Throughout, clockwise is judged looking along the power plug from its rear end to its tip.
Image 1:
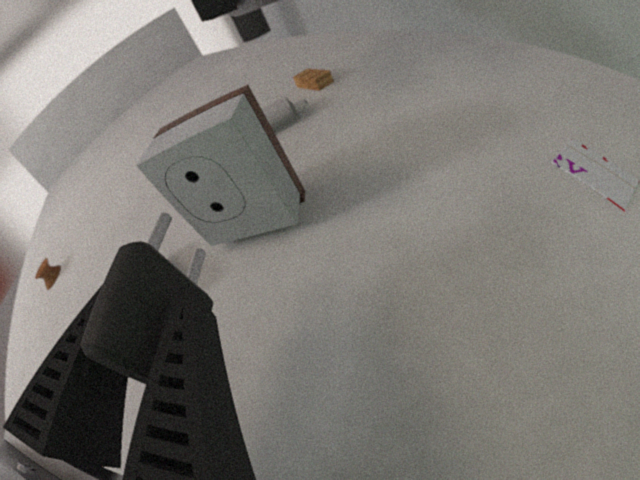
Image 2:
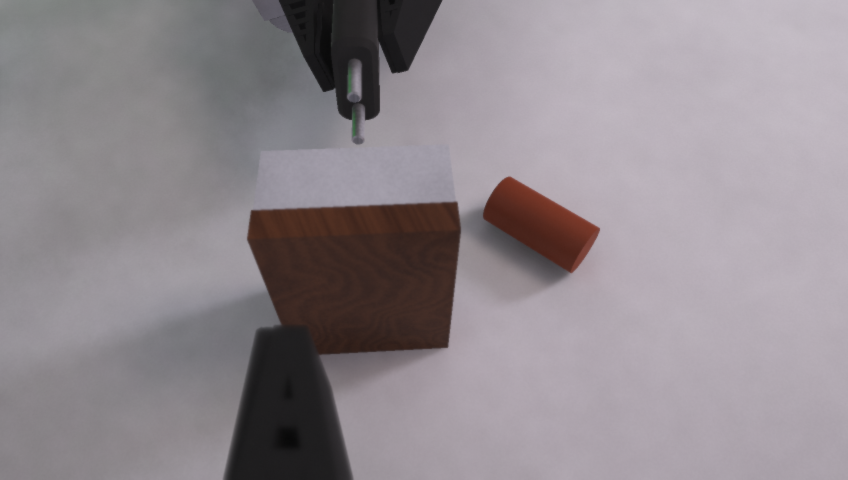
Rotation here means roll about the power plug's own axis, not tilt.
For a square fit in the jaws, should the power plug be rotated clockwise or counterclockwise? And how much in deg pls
Clockwise, 17°
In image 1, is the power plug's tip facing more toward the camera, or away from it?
Away
